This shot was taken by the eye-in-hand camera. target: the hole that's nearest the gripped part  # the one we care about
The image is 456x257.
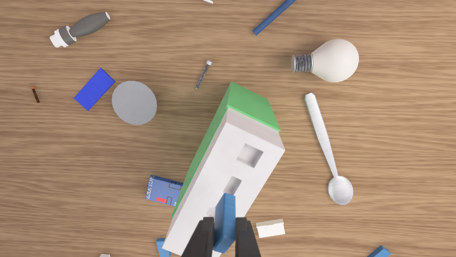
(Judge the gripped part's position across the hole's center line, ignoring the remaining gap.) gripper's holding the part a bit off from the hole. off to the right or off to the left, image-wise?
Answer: to the left

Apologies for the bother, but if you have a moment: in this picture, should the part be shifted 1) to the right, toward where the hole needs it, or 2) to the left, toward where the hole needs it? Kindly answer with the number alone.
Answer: 1

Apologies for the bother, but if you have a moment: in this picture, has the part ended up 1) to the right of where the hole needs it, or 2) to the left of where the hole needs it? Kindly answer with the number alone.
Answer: 2

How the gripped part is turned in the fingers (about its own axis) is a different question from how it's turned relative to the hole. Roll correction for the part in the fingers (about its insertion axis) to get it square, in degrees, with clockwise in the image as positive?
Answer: -26°

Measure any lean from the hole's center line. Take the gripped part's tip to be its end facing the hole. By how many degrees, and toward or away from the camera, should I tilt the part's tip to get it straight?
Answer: 13 degrees, away from the camera.

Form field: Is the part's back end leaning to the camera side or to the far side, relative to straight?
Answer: The back end leans 13° to the far side.

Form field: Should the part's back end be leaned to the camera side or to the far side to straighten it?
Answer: The back end should be leaned 13° to the camera side.

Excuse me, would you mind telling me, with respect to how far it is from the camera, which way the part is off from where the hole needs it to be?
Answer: Too near the camera

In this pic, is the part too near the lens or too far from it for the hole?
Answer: Too near

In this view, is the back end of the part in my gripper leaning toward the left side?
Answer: No

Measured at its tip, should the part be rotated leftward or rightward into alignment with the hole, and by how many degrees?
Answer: Rightward, 2°
